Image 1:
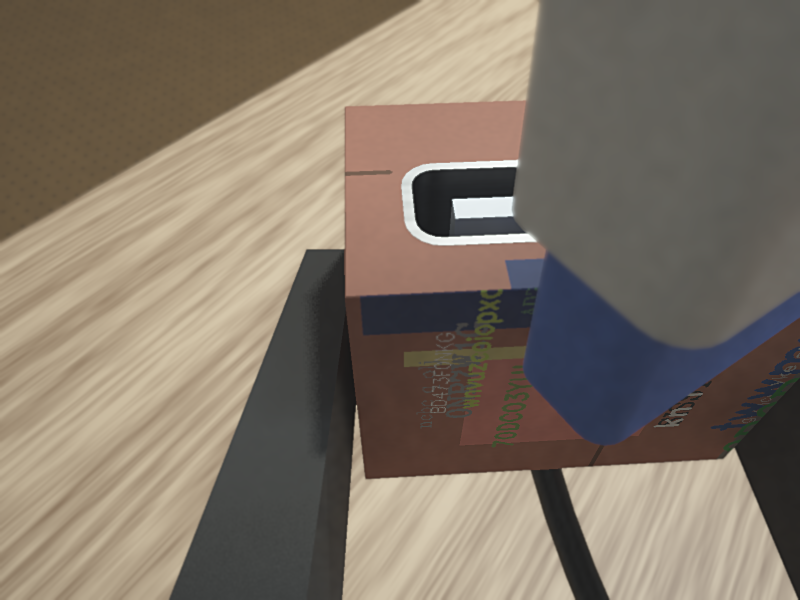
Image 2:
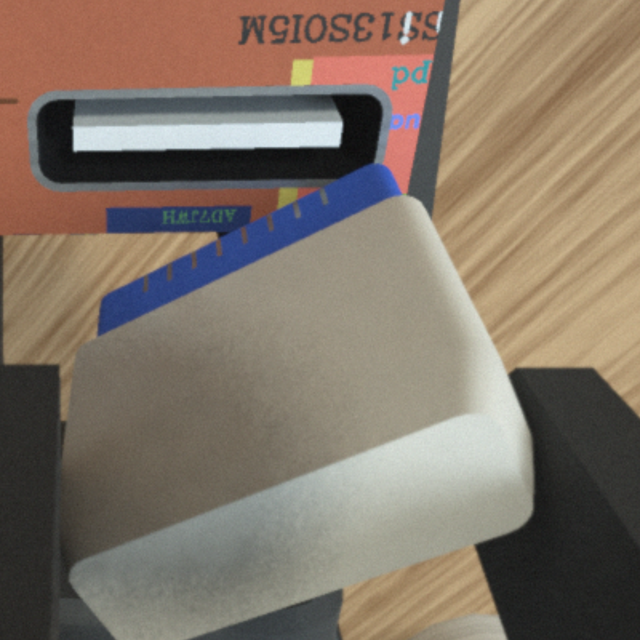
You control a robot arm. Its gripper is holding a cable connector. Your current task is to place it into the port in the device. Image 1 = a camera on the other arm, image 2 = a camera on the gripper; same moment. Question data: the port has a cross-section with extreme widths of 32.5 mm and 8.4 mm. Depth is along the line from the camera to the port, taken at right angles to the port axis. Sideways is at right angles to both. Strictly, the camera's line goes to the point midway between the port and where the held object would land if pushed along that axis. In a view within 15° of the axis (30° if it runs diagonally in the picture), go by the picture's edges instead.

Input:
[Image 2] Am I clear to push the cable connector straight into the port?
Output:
No. Tilt the cable connector's back end 2° away from the camera, pivoting on its leading end. Turn it 29° clockwise, as seen from its back end. Shift the cable connector 1.6 mm left and 13.2 mm toward the camera. Then push it straight in.
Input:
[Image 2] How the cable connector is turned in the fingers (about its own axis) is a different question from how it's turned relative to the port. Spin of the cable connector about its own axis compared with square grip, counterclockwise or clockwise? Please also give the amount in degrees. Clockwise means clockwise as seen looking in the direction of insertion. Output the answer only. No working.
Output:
31° counterclockwise
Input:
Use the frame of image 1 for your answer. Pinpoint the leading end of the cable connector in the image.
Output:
(726, 297)
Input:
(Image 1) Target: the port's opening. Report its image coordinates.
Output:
(606, 195)
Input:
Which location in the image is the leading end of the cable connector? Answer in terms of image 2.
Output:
(247, 262)
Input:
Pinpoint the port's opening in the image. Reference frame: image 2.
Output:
(207, 139)
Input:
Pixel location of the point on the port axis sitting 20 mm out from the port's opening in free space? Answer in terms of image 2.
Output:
(224, 240)
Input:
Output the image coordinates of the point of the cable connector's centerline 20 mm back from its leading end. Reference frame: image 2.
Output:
(263, 370)
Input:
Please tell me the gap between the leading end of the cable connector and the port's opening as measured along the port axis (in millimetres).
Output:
1.4
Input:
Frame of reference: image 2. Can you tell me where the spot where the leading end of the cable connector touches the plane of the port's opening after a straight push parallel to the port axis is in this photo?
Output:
(245, 255)
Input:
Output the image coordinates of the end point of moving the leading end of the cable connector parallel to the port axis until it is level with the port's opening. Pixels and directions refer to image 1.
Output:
(718, 309)
